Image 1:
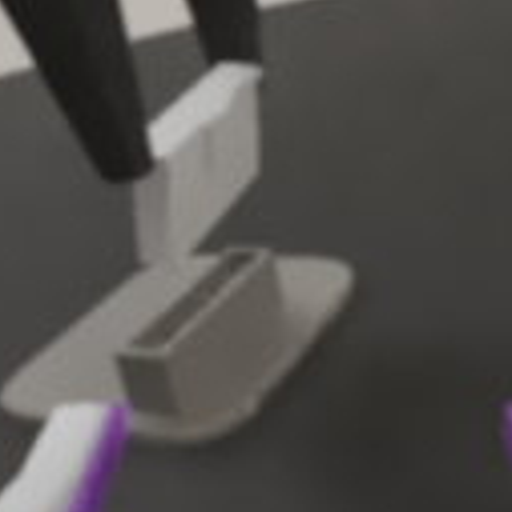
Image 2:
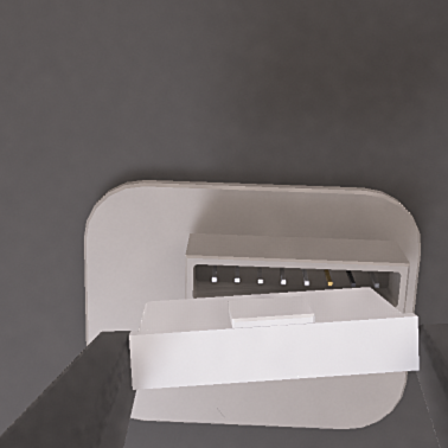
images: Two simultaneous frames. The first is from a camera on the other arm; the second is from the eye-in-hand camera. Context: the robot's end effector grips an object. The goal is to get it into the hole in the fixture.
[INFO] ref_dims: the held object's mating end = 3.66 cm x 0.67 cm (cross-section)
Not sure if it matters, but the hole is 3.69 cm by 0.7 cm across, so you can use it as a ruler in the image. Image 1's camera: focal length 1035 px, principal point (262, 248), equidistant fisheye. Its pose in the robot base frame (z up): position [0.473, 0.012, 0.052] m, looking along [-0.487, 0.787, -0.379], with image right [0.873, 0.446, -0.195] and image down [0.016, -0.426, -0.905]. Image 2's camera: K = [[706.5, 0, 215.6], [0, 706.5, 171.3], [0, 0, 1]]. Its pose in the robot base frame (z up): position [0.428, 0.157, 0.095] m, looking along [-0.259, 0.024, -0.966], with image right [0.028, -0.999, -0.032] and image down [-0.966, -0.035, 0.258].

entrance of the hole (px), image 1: (197, 296)
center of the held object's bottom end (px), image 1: (203, 214)
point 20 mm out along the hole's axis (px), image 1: (171, 191)
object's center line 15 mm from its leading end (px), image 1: (198, 137)
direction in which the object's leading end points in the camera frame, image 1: [0.03, 0.85, 0.52]
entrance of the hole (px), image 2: (295, 286)
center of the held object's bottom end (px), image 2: (260, 314)
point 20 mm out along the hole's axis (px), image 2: (306, 340)
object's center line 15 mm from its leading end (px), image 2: (270, 340)
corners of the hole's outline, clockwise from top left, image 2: (193, 264), (401, 272), (397, 308), (192, 299)
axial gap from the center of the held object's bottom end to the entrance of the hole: 13 mm
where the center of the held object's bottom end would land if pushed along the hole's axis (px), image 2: (258, 281)
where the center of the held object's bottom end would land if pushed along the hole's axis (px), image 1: (219, 279)

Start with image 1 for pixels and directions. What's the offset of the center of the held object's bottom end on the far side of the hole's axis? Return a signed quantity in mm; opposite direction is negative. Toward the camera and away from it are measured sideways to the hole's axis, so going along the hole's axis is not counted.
5

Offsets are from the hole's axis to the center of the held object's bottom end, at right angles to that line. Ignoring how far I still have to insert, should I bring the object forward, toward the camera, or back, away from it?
I should bring it forward.

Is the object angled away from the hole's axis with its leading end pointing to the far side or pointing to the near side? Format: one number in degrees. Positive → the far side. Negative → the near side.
10.3

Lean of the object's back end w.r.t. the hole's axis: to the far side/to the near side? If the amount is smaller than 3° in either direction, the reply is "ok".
near side

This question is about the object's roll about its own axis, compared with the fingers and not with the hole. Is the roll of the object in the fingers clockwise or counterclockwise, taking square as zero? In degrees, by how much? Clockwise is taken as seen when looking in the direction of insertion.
0.9° counterclockwise

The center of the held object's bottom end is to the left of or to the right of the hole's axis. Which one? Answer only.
right

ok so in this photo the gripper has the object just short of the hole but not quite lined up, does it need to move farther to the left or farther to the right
farther to the left

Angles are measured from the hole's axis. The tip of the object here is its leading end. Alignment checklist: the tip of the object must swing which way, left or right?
right

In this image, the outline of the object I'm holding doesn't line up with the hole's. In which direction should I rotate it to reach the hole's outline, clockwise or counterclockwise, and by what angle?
Clockwise, 4.9°.

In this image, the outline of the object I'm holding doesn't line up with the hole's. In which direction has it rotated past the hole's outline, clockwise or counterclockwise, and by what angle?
Counterclockwise, 4.9°.
